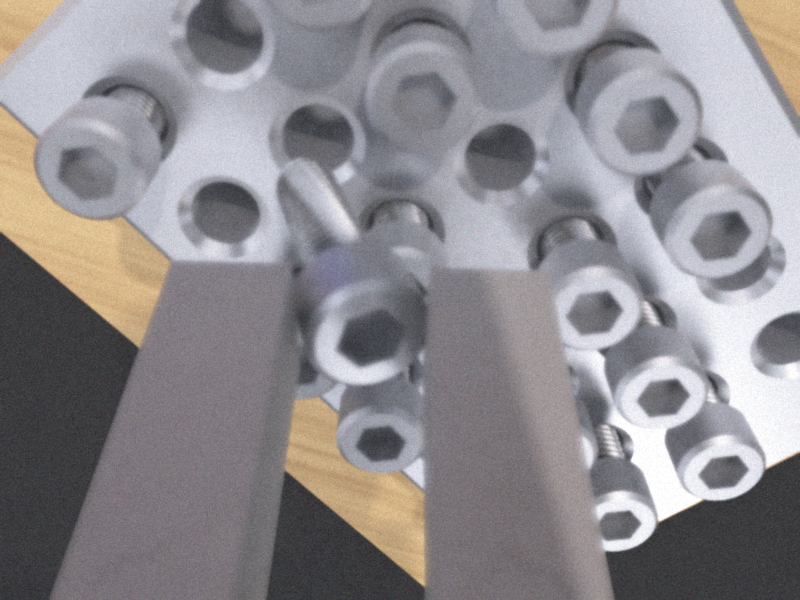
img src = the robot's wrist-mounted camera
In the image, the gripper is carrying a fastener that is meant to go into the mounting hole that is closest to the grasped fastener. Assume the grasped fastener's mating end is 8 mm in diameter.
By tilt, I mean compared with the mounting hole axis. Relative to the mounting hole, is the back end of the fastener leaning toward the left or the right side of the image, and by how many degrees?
Toward the right side, 16 degrees

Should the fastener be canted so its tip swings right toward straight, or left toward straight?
Right

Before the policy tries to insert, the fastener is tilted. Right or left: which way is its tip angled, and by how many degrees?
Left, 16 degrees

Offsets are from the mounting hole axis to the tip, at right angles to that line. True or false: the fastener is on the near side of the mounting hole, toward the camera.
False

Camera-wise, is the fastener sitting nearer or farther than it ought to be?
farther

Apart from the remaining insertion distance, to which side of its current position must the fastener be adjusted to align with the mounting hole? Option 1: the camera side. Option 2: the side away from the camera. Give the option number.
1
